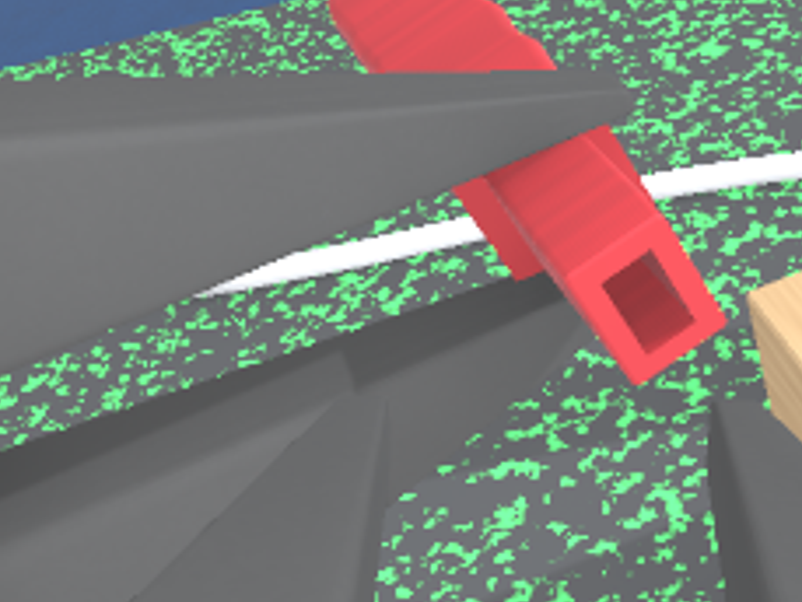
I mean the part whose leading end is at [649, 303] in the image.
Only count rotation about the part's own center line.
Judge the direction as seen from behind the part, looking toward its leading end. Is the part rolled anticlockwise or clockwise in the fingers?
clockwise

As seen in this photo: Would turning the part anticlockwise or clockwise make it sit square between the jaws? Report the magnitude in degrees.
clockwise, 14 degrees
